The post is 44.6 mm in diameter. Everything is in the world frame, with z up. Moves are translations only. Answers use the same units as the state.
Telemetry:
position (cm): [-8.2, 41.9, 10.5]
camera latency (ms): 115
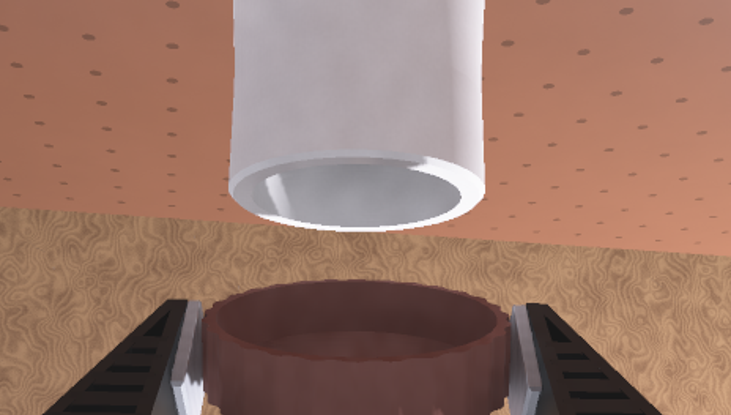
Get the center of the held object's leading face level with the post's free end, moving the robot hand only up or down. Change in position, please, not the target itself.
[0.0, 0.0, -2.1]
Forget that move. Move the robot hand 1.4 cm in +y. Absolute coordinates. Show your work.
Now at [-8.2, 41.9, 10.5]
Move by [0.0, 1.4, 0.0]
x: -8.2 + 0.0 = -8.2
y: 41.9 + 1.4 = 43.3
z: 10.5 + 0.0 = 10.5
Final answer: [-8.2, 43.3, 10.5]
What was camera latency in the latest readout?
115 ms
